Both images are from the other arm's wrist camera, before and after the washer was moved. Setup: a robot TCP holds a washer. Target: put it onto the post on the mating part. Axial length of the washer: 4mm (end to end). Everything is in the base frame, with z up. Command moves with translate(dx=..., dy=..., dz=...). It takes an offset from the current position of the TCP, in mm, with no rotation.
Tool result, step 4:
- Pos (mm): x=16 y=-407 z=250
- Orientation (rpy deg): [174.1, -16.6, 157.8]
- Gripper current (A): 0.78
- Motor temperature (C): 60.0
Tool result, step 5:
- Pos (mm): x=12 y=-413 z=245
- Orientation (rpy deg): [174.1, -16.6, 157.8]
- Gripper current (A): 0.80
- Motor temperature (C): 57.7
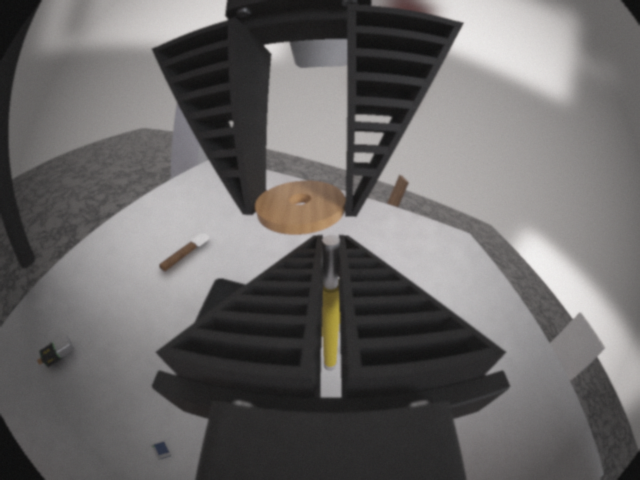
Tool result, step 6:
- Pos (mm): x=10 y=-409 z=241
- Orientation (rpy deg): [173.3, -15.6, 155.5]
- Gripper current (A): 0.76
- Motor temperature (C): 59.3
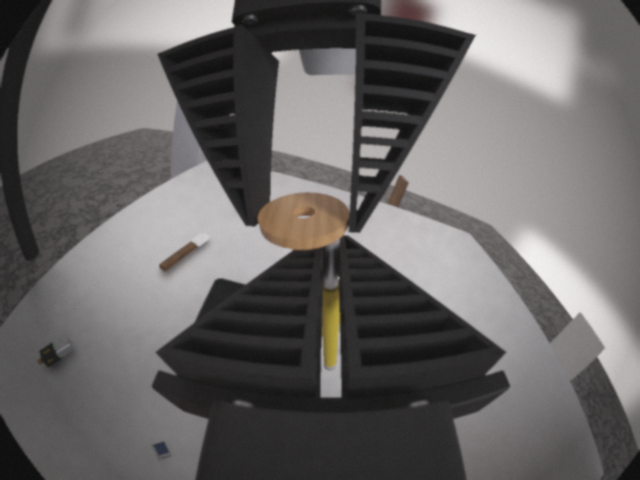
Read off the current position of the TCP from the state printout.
x=10 y=-409 z=241
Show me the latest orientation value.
[173.3, -15.6, 155.5]
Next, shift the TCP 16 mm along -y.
translate(dx=0, dy=-16, dz=0)
